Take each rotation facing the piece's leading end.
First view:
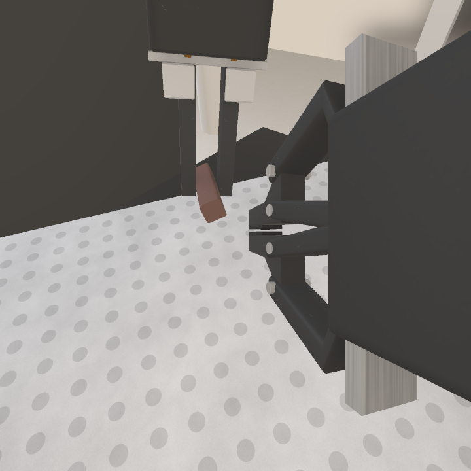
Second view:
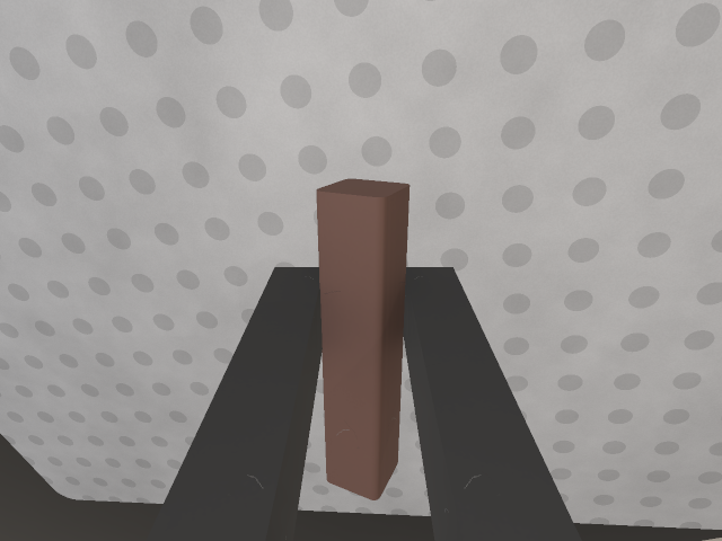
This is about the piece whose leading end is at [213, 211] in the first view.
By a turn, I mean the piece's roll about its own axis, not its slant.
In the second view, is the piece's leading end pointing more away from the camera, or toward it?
away
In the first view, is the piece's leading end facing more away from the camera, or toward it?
toward
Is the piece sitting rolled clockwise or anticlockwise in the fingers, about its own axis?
anticlockwise
